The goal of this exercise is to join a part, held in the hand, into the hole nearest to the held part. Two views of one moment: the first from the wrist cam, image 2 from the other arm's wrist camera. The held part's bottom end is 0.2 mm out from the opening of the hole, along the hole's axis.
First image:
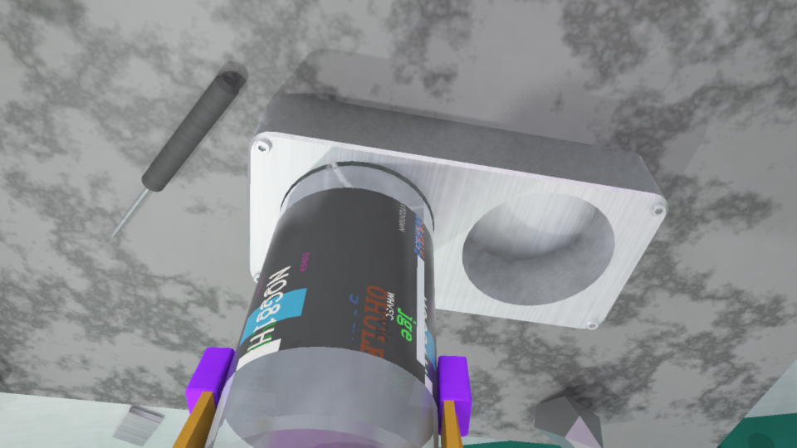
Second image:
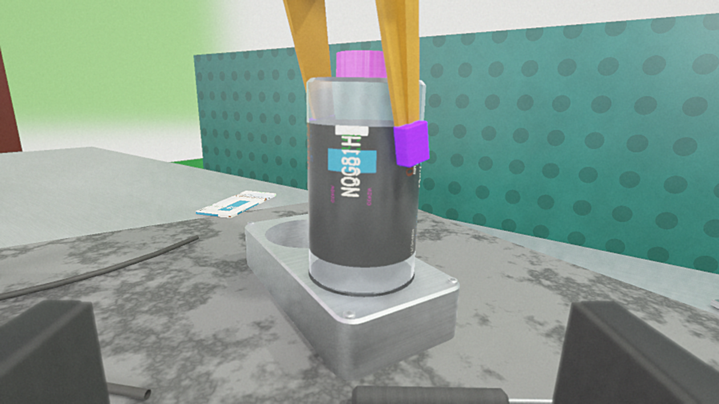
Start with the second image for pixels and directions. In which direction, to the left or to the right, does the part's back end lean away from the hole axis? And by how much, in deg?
0.0 degrees

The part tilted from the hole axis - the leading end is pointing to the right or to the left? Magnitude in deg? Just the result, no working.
0.0 degrees
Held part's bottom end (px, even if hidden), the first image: (356, 227)
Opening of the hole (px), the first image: (356, 226)
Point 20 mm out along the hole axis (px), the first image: (351, 262)
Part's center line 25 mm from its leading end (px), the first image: (350, 272)
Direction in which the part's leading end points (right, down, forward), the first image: [0.02, -0.63, 0.78]
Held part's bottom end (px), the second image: (361, 270)
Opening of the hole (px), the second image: (361, 270)
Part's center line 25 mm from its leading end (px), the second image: (362, 228)
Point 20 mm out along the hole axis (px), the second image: (362, 237)
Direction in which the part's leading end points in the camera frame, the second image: [-0.02, 0.96, 0.26]
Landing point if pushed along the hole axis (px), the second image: (361, 270)
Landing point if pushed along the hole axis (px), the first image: (356, 226)
